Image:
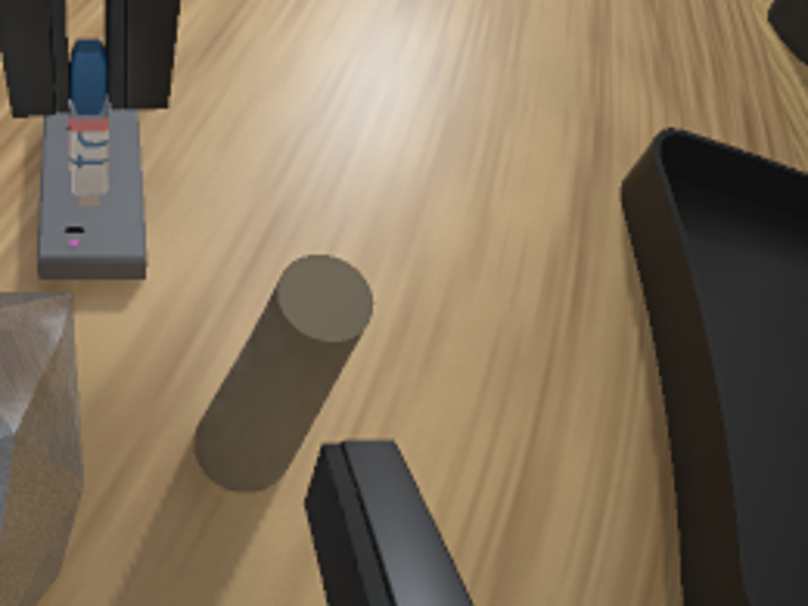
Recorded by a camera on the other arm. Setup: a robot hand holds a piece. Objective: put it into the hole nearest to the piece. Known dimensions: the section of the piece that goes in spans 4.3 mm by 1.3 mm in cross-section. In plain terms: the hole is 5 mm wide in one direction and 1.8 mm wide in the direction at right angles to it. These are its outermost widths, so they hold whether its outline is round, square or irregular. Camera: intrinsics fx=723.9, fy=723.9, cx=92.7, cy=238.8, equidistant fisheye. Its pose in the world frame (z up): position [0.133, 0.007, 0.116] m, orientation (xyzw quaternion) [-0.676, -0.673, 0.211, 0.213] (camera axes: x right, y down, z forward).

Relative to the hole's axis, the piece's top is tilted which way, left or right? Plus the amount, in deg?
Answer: 0 degrees
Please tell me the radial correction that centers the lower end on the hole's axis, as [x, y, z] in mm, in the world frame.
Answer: [-2.1, -3.3, 0.0]
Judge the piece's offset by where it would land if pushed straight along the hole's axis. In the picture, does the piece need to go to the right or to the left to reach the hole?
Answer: It needs to go to the left.
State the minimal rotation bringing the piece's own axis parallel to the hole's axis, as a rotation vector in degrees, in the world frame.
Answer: [0, 0, 0]
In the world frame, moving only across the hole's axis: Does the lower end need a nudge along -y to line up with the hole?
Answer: yes
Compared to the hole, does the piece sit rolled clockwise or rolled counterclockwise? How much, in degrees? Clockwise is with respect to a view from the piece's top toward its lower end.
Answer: Unclear from this view: somewhere between 41 degrees clockwise and 7 degrees counterclockwise. I'd look again from closer, or from another side.
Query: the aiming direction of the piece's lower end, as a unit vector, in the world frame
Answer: [0.00, 0.00, -1.00]
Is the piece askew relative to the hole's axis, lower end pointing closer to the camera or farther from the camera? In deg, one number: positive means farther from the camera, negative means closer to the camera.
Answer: 0
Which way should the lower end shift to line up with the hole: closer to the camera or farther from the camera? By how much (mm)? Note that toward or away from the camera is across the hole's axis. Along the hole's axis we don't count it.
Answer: farther, 2.2 mm
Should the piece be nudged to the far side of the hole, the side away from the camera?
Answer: Yes
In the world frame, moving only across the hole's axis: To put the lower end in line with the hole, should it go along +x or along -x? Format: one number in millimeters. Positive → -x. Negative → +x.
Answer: 2.1
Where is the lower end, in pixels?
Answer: (88, 203)
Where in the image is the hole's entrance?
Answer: (74, 230)
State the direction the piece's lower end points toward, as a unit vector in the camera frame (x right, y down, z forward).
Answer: [0.00, 0.57, 0.82]
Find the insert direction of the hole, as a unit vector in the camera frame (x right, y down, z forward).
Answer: [0.00, 0.57, 0.82]
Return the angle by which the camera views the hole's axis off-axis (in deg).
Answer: 36 degrees
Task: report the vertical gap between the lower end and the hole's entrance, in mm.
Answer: 12.7 mm
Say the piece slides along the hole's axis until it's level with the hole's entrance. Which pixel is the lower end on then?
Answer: (89, 238)
